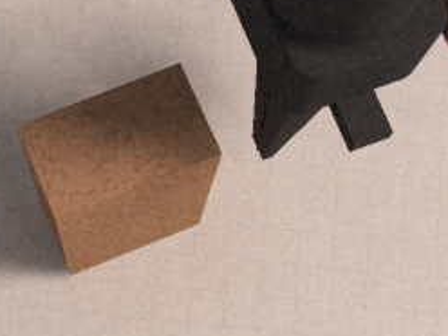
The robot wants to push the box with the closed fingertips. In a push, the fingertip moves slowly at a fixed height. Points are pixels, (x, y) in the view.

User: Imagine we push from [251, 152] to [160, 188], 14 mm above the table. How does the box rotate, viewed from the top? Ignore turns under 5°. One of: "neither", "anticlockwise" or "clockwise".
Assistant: neither
